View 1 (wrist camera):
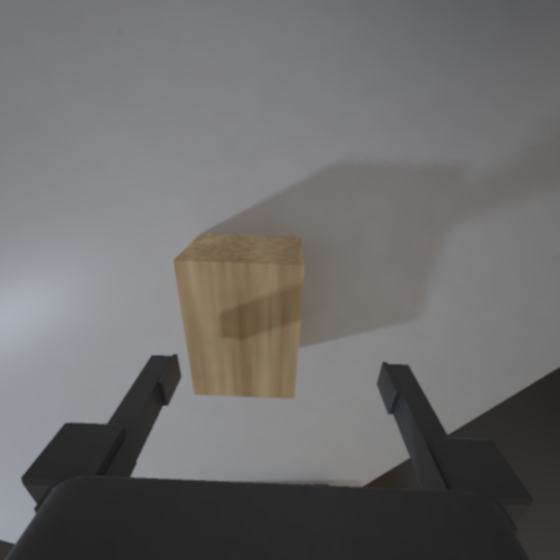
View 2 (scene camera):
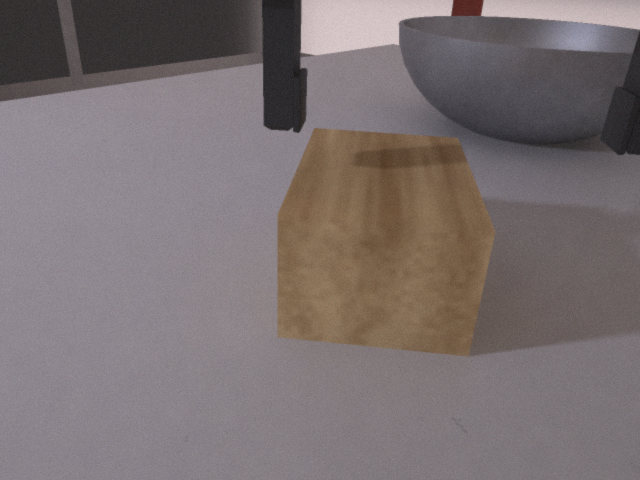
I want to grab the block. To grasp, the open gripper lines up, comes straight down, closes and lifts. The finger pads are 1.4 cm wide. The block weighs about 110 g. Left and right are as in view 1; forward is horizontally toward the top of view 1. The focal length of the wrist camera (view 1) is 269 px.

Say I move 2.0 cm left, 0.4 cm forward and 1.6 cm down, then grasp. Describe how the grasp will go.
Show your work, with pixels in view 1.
Open fingertips: [149, 334] and [329, 341]
Their height above the table: 3.7 cm
Way in: clear.
The fingers overlap it by 0.3 cm from their tips.
Width at the pads: 5.5 cm
Once gripped, the pads press on it head-on.
Weight: about 110 g
Center of mass: [247, 315], 0.2 cm horizontally from the middle of where it's gripped
The pads can hold that.
Answer: It's held firmly, and lifts cleanly.
